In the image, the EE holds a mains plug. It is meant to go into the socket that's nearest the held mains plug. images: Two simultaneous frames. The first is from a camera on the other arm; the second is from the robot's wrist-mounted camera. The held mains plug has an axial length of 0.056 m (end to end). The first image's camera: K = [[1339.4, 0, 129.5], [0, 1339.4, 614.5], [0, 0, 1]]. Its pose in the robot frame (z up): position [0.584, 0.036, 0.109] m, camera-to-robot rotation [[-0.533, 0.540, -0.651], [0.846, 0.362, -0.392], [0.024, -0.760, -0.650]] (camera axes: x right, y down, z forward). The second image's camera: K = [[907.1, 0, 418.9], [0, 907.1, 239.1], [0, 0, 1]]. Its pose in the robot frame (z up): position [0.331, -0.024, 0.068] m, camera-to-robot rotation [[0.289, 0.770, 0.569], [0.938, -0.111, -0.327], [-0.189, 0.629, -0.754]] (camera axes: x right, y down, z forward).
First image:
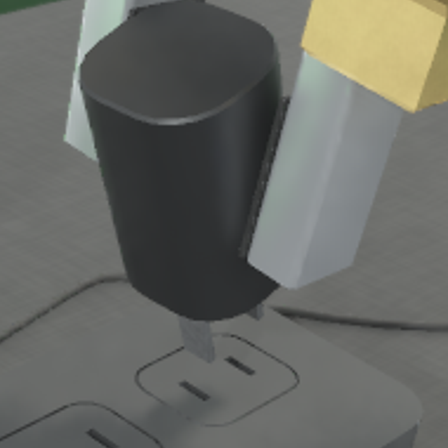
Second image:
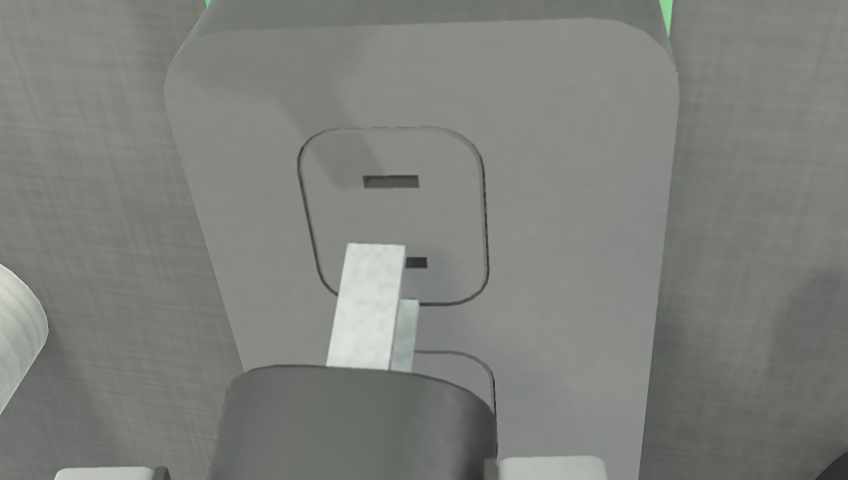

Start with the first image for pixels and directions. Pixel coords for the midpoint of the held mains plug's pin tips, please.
(224, 334)
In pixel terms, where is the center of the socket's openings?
(217, 378)
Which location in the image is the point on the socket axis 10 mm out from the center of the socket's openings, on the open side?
(225, 331)
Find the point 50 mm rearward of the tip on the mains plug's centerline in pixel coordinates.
(182, 92)
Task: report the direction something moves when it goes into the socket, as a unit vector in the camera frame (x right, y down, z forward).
[-0.09, 0.71, 0.69]
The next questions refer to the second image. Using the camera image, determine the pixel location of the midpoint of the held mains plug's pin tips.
(385, 273)
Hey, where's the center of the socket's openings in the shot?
(396, 223)
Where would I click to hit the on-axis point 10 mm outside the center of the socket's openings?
(386, 277)
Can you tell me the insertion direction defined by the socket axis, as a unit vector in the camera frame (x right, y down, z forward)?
[0.10, -0.63, 0.77]
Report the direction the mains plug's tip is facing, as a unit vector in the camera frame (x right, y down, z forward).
[0.11, -0.85, 0.51]
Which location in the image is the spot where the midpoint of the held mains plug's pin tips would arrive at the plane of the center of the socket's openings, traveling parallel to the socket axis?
(395, 223)
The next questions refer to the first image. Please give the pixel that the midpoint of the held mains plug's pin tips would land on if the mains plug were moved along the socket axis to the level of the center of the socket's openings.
(217, 377)
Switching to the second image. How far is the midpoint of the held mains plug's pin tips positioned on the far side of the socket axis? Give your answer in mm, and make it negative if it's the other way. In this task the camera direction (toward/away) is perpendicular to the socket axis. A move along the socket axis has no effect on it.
0.0
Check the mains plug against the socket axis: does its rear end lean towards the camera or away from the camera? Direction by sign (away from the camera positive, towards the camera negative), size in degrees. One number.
20
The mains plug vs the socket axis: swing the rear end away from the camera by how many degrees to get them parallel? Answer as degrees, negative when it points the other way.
-20
